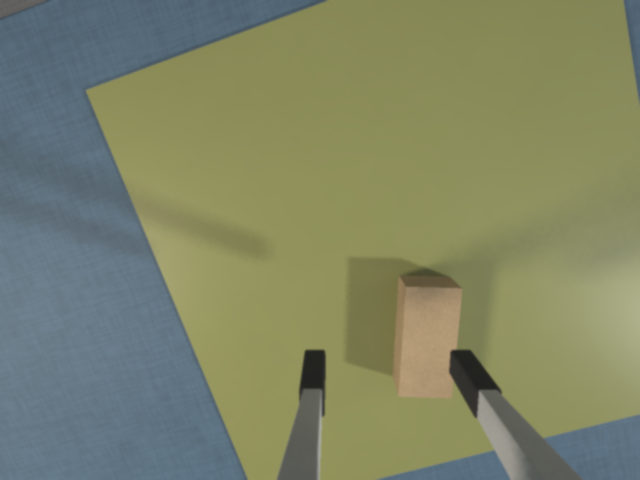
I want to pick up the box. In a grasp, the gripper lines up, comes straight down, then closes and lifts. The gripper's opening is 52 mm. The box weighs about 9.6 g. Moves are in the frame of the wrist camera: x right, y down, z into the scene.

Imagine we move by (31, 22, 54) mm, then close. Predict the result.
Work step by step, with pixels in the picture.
Open fingertips: (377, 369) and (469, 369)
Their height above the table: 13 mm
Way in: clear.
The fingers overlap it by 8 mm from their tips.
Width at the pads: 29 mm
Once gripped, the pads press on it head-on.
Weight: about 9.6 g
Center of mass: (424, 335), 19 mm horizontally from the middle of where it's gripped
The pads can hold that.
Answer: It's held firmly, and lifts cleanly.

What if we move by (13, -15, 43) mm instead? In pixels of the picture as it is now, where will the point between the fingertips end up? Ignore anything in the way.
(397, 307)

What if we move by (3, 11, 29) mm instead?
(383, 364)

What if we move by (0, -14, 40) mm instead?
(373, 311)

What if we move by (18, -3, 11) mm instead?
(423, 346)
